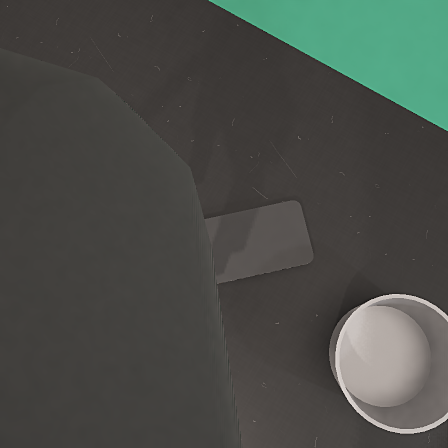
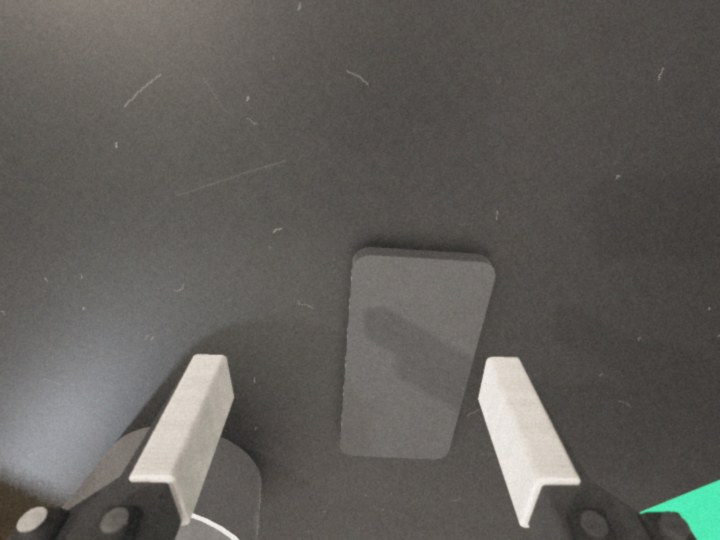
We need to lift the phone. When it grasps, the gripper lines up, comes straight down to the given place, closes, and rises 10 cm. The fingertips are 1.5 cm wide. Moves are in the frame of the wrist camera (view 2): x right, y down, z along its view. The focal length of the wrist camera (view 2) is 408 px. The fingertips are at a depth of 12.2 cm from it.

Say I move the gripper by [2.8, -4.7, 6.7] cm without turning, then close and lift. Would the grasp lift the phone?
No.
